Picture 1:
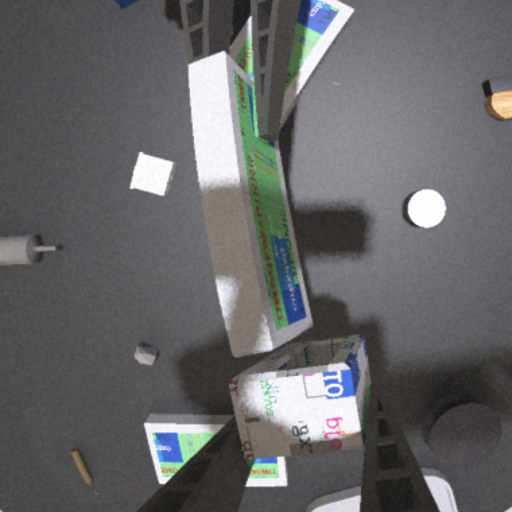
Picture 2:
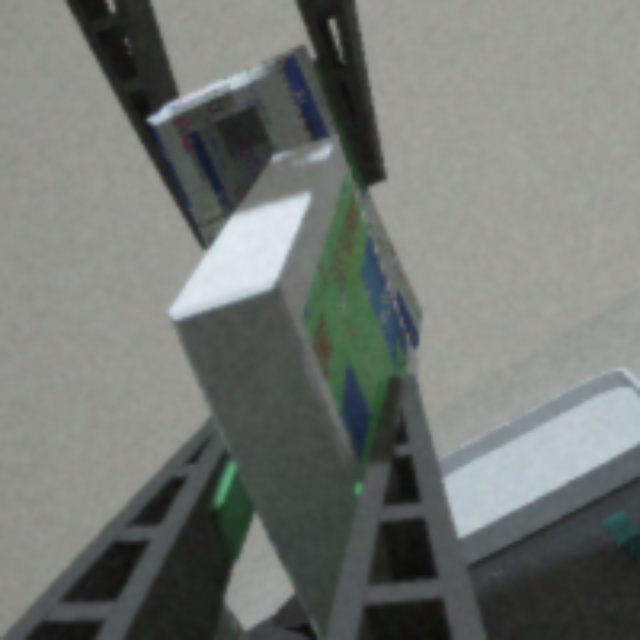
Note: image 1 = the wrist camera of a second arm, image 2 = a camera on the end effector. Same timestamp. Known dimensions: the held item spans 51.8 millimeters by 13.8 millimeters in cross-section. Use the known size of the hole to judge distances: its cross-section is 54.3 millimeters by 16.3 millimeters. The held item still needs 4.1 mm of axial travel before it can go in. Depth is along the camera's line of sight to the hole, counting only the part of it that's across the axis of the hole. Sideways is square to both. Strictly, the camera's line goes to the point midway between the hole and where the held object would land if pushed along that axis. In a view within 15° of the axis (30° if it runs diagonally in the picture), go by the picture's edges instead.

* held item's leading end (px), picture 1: [278, 340]
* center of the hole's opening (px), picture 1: [313, 351]
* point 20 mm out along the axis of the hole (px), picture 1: [305, 291]
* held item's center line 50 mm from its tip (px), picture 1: [251, 204]
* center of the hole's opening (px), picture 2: [272, 236]
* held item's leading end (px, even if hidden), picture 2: [347, 260]
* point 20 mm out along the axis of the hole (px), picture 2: [252, 267]
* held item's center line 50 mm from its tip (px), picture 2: [329, 345]
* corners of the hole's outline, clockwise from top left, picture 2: [185, 135], [253, 106], [358, 333], [292, 358]
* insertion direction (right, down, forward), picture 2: [-0.08, -0.30, 0.95]
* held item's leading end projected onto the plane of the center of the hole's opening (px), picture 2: [349, 254]
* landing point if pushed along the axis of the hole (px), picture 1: [280, 351]
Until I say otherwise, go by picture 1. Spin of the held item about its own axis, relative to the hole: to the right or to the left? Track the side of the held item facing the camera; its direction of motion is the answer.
left
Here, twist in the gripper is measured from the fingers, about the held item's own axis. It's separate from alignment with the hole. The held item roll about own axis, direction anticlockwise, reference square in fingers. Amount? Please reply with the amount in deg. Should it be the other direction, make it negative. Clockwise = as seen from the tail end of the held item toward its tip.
10
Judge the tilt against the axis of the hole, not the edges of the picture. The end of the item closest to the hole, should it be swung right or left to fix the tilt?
It should be swung left.
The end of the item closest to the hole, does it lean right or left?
It leans right.
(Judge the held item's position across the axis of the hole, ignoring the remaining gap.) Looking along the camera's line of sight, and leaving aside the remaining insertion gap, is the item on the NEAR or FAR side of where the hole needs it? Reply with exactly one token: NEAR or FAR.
FAR
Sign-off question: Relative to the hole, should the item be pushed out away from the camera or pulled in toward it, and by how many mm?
In toward the camera, 13 mm
